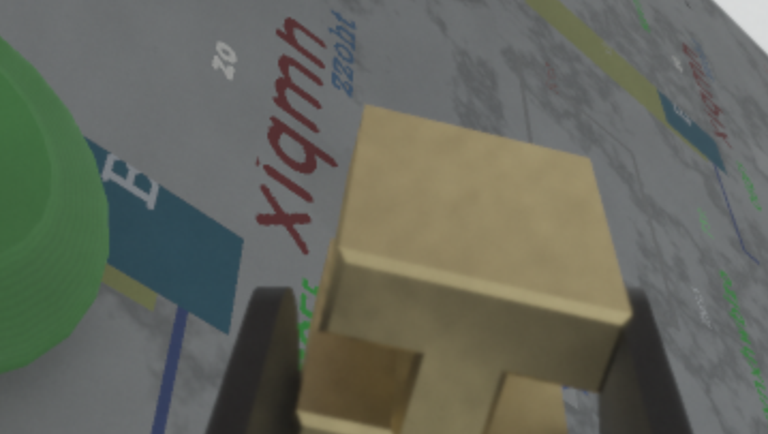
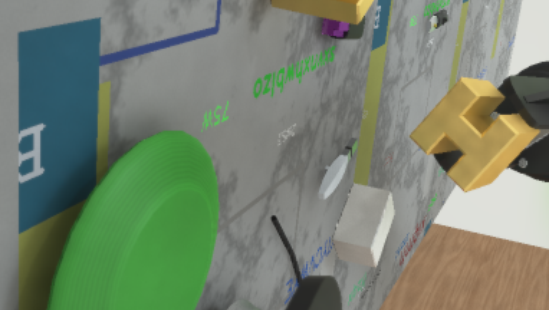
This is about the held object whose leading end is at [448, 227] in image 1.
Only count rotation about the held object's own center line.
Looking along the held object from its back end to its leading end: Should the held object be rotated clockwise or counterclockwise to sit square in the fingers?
counterclockwise

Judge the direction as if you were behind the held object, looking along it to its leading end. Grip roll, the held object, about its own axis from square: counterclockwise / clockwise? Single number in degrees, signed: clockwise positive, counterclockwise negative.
15
